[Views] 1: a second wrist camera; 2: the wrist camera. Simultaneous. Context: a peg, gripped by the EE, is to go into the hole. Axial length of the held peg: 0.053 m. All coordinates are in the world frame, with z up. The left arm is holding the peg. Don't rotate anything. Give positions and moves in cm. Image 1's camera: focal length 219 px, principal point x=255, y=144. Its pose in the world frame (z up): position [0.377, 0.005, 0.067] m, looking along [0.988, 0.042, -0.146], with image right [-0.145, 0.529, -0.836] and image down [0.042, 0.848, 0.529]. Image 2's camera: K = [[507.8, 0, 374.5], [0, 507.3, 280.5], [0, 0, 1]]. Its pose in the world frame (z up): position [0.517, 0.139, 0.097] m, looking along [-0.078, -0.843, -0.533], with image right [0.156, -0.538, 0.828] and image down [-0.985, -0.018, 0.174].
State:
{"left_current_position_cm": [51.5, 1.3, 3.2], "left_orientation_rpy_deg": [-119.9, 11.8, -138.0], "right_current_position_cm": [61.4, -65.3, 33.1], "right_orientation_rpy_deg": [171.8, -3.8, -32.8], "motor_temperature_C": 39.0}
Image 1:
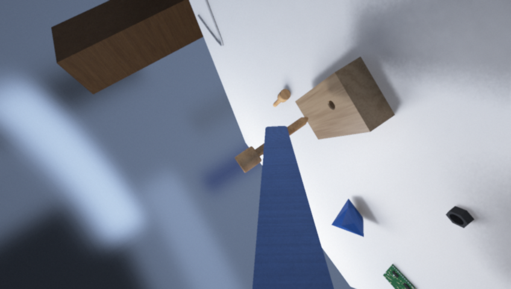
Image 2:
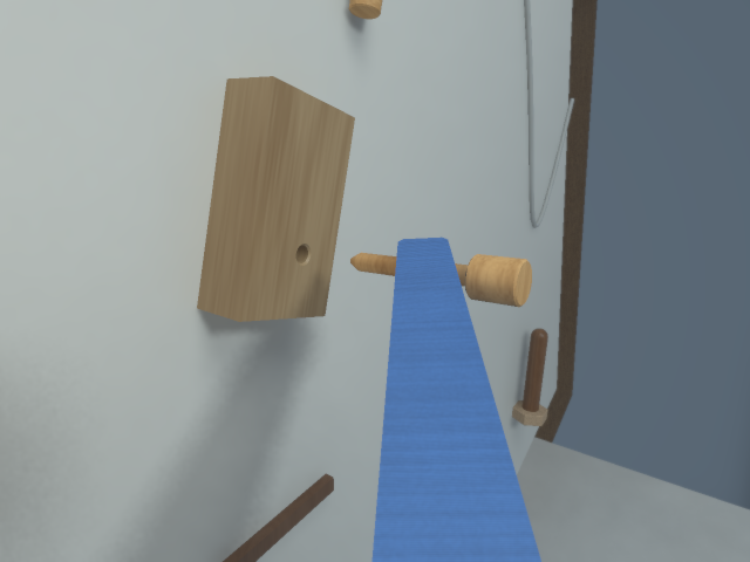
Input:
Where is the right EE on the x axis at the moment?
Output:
61.4 cm

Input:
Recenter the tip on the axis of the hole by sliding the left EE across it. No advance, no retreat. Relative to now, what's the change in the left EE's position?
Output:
[-0.1, 0.1, 0.0]

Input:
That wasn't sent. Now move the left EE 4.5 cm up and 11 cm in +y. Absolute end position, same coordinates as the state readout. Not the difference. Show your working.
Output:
Now at [51.5, 1.3, 3.2]
Move by [0.0, 11.0, 4.5]
x: 51.5 + 0.0 = 51.5
y: 1.3 + 11.0 = 12.3
z: 3.2 + 4.5 = 7.7
So: [51.5, 12.3, 7.7]
